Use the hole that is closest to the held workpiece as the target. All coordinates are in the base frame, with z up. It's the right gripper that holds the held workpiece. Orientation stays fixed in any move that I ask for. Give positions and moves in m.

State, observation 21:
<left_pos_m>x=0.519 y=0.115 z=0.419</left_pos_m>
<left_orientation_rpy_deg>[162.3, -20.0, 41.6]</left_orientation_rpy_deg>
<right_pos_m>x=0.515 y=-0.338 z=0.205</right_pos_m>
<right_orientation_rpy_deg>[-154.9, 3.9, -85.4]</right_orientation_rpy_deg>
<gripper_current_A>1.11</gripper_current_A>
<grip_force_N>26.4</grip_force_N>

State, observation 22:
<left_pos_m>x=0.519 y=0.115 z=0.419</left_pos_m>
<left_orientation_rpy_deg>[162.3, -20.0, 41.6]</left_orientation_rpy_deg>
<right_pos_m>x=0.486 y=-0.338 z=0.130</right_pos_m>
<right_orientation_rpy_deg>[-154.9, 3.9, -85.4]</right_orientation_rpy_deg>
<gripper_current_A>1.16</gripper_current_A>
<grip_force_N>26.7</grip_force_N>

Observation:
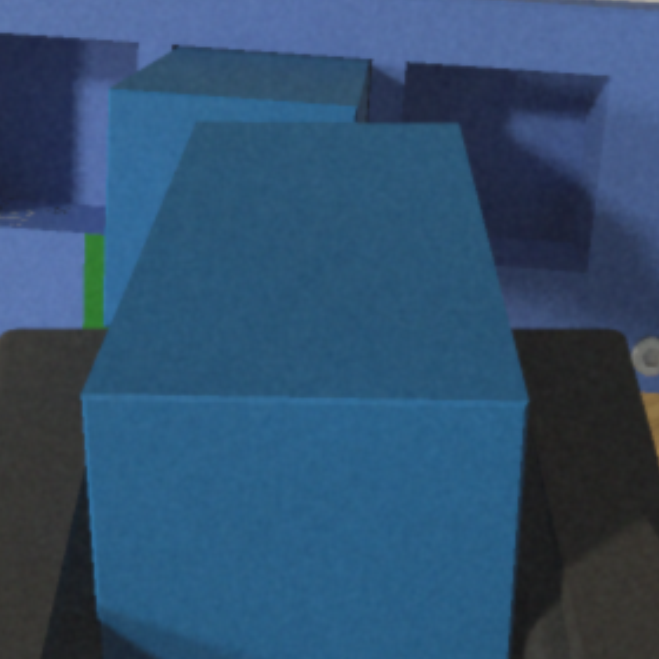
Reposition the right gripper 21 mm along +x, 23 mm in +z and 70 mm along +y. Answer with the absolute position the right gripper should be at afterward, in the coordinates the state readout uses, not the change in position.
x=0.507 y=-0.268 z=0.153
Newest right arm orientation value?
[-154.9, 3.9, -85.4]
